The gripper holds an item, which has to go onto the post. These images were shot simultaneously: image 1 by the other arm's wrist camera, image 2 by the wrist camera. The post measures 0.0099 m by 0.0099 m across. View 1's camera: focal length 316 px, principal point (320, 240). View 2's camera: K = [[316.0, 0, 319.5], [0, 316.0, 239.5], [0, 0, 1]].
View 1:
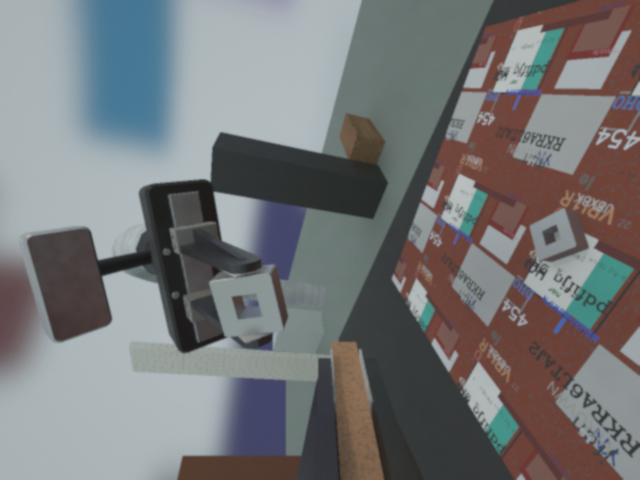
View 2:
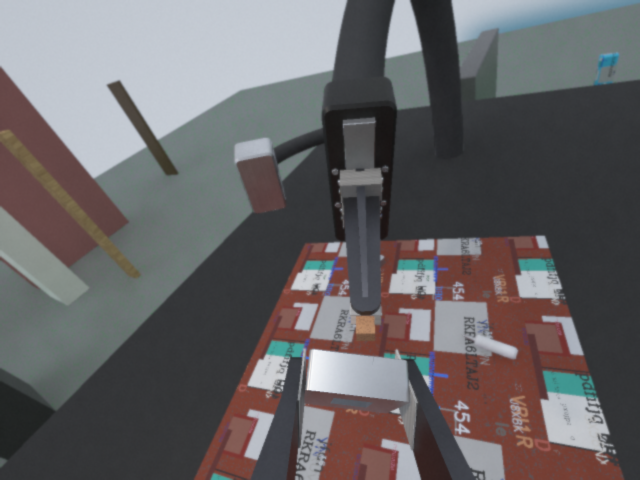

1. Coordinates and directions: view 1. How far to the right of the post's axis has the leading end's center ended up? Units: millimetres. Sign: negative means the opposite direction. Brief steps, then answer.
Leading end at (246, 306), post at (343, 352)
Gap along the axis ≈ 30.8 mm
Pushed straight on, it lands at (229, 339)
Its miss has a component of 114.3 px left
Scale that way ≈ 2.46 px/mm
Offset = 114.3 / 2.46 = 46.5 mm
So: -46.5

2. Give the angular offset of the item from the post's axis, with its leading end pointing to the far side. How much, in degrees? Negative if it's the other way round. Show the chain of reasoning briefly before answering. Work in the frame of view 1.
Leading end at (246, 306)
10 mm back along its center line: (252, 297)
If it were straight, that would be at (251, 298)
The difference has a component of 1.3 px to the near side
At about 1.74 px/mm, that's 1.3 / 1.74 = 0.7 mm
Its rear end leans asin(0.7 / 10) = 4° that way, so its leading end points to the far side
So: 4

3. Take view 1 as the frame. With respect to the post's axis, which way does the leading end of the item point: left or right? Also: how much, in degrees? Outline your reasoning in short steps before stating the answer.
Leading end at (246, 306)
10 mm back along its center line: (252, 297)
If it were straight, that would be at (251, 298)
The difference has a component of 1.6 px right
At about 1.9 px/mm, that's 1.6 / 1.9 = 0.8 mm
Its rear end leans asin(0.8 / 10) = 5° that way, so its leading end points left
So: 5° left

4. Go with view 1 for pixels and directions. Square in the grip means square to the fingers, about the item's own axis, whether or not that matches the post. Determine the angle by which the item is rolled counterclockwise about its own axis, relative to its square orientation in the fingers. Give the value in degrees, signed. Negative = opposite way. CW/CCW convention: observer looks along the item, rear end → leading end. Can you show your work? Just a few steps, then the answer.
Across its leading end, its midline runs from (216, 310) to (277, 302)
Square in the fingers, that would run from (216, 308) to (278, 304)
So it's rolled about 4° clockwise
So: -4

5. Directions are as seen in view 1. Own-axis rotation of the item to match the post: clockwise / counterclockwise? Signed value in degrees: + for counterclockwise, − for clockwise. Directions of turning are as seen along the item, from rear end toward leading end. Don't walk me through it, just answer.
10

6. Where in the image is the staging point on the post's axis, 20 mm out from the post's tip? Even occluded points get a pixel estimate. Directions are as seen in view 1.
(340, 328)

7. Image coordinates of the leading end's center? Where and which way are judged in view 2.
(352, 365)

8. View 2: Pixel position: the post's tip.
(365, 337)

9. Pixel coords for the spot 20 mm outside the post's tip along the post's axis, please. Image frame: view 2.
(367, 376)

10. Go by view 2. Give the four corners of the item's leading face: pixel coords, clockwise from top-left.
(309, 348), (408, 360), (386, 379), (307, 370)

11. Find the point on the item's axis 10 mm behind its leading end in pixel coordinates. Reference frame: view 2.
(351, 395)

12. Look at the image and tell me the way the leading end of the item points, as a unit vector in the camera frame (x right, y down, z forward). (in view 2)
[0.10, -0.82, 0.56]

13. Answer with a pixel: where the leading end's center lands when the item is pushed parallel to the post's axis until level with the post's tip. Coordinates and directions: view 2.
(351, 292)

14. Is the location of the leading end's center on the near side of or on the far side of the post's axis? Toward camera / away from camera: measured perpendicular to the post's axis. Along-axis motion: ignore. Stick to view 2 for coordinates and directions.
near side

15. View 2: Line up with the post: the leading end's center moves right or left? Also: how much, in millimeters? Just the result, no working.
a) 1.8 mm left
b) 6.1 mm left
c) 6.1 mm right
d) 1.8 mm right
c

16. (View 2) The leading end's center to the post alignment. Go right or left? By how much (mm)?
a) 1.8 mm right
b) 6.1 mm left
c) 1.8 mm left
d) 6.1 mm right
d
